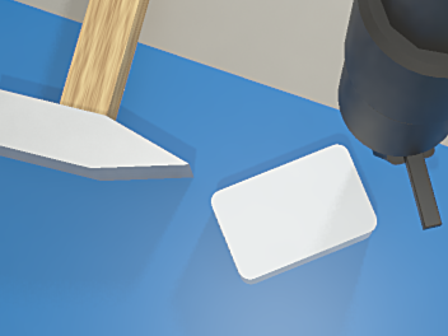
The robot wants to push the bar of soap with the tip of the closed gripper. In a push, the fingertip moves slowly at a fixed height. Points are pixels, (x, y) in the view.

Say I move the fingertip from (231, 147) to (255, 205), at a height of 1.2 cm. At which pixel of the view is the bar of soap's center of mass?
(293, 215)

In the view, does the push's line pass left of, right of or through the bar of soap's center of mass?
Left of it

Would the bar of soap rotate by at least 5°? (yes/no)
yes
